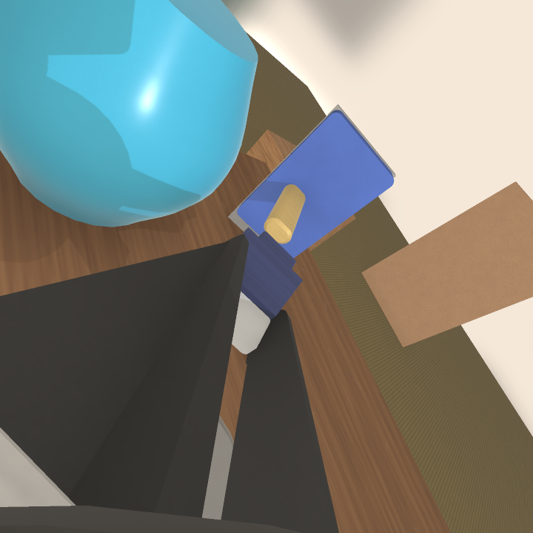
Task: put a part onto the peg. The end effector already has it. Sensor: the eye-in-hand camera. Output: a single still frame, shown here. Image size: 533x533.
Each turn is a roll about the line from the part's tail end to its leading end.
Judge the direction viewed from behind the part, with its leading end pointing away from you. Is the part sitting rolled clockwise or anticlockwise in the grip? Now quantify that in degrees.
anticlockwise, 19 deg
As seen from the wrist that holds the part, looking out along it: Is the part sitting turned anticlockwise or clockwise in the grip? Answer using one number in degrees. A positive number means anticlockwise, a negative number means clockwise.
19
